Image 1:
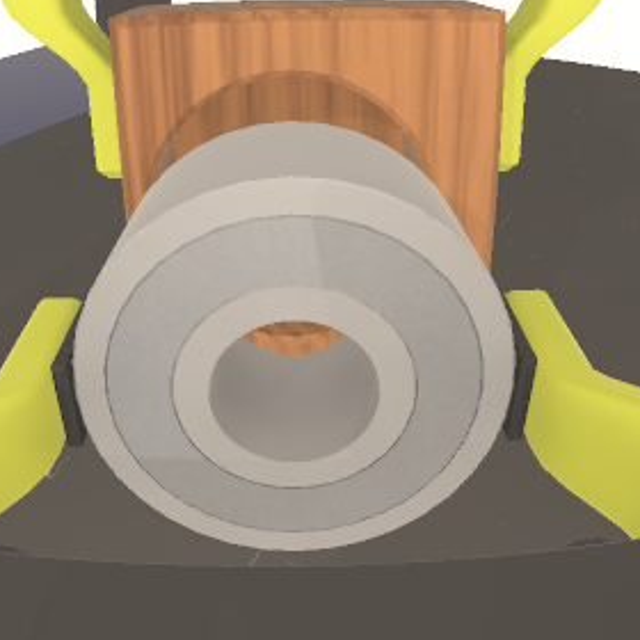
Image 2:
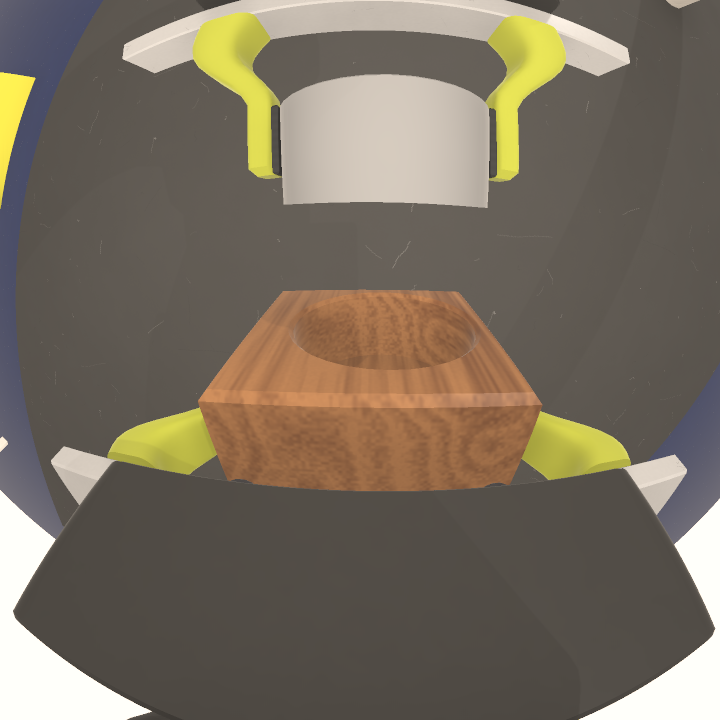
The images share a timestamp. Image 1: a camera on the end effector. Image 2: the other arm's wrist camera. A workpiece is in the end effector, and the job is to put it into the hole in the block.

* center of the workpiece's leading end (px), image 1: [293, 297]
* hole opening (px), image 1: [290, 216]
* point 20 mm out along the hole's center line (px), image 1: [291, 266]
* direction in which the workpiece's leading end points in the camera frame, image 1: [0.04, -0.39, 0.92]
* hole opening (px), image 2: [384, 320]
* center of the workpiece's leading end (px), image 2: [385, 200]
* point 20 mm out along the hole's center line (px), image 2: [386, 242]
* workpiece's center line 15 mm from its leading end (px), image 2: [384, 137]
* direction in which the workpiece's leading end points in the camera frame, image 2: [0.02, 0.87, 0.49]
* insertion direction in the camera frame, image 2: [0.02, 0.87, 0.49]
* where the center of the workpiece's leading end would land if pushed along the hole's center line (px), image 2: [384, 320]
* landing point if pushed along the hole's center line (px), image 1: [291, 216]
